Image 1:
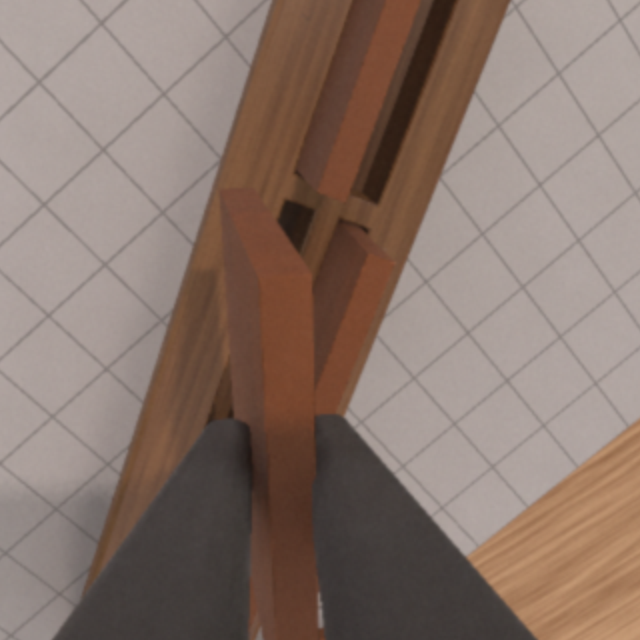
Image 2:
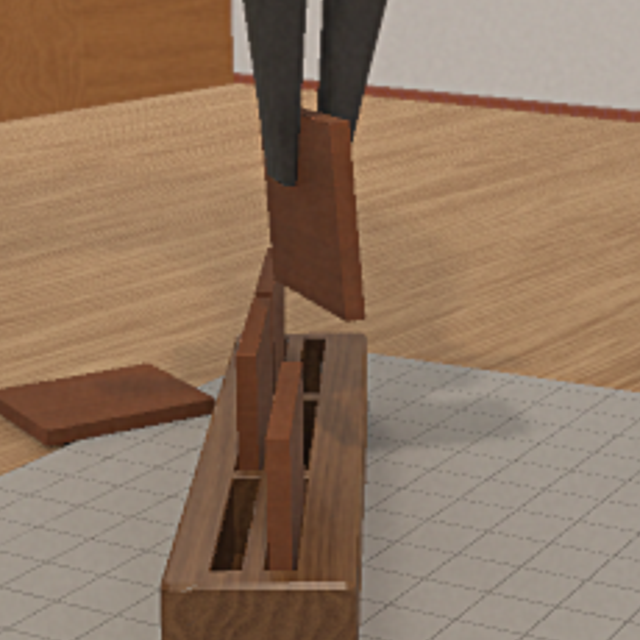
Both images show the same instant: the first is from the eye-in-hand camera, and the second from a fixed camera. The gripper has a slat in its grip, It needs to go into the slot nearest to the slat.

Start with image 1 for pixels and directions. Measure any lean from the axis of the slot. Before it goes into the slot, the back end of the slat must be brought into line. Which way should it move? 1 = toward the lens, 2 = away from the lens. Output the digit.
1
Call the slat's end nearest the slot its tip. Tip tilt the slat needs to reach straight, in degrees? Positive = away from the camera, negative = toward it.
+2°
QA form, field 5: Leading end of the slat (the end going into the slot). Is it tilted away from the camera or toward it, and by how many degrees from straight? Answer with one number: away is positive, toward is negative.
-2°
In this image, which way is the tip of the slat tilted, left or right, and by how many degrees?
Left, 3 degrees
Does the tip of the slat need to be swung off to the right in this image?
Yes.
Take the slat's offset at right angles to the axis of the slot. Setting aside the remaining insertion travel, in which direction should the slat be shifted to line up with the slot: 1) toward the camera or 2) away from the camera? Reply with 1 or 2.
2
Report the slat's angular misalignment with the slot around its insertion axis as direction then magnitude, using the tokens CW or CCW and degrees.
CCW 22
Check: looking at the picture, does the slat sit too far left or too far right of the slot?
Too far left
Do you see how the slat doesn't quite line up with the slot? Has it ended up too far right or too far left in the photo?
It's ended up too far left.
